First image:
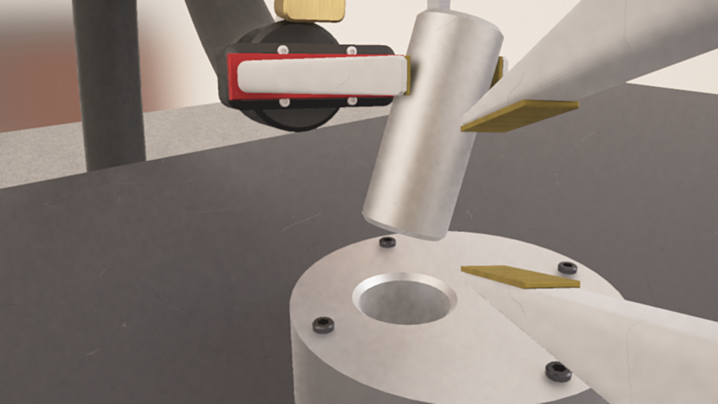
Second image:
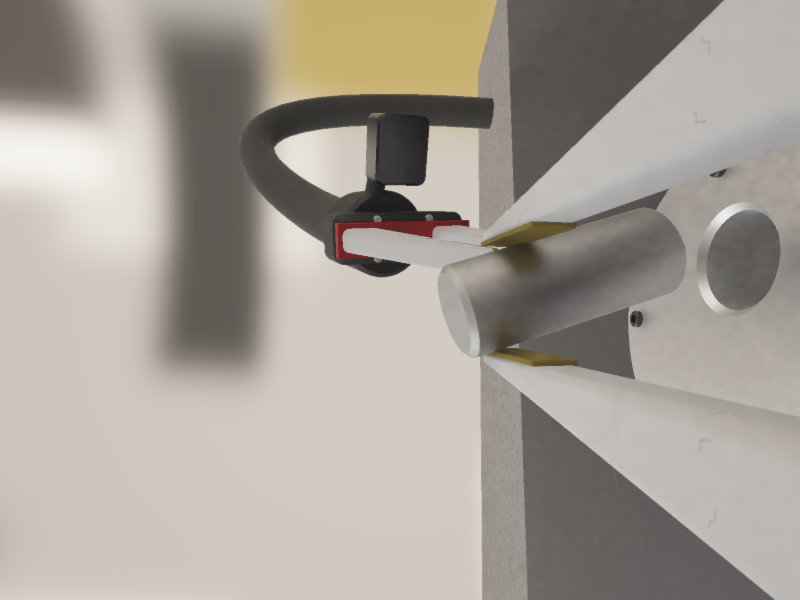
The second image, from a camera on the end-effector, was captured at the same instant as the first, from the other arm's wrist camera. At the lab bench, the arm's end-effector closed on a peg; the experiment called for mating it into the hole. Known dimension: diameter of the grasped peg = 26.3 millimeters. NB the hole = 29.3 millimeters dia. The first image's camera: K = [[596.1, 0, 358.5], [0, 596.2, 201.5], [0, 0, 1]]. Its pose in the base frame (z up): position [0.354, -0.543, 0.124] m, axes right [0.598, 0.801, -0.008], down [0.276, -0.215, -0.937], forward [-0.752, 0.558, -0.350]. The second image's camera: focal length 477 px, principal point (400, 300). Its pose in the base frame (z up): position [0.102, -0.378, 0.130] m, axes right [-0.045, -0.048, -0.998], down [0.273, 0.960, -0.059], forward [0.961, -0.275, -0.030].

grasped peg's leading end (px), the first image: (402, 229)
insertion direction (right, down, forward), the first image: [0.01, 0.94, 0.35]
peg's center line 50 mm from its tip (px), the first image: (448, 67)
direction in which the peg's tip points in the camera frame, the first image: [-0.27, 0.96, 0.10]
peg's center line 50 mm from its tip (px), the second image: (498, 299)

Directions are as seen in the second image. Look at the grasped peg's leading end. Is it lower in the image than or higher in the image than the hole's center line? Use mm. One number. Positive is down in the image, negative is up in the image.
-1.3
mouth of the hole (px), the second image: (733, 259)
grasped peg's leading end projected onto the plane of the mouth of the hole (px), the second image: (733, 255)
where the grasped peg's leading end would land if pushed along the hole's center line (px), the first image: (400, 297)

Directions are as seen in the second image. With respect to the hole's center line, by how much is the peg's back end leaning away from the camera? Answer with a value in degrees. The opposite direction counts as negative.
-11

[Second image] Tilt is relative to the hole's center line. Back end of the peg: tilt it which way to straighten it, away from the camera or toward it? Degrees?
Away from the camera, 11°
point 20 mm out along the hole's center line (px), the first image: (405, 238)

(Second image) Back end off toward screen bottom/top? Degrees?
Toward screen bottom, 19°

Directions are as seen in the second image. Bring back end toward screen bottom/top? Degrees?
Toward screen top, 19°
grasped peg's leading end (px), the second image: (655, 250)
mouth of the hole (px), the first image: (404, 296)

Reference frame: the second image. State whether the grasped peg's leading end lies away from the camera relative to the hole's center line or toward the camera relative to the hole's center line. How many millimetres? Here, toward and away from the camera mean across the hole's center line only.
away, 0.3 mm

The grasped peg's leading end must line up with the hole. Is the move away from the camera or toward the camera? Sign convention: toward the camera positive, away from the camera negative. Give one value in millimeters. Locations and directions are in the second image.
+0.3

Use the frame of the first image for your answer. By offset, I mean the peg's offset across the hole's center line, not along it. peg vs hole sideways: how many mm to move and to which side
1.1 mm, right

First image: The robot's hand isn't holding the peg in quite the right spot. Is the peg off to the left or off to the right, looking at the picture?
It's off to the left.
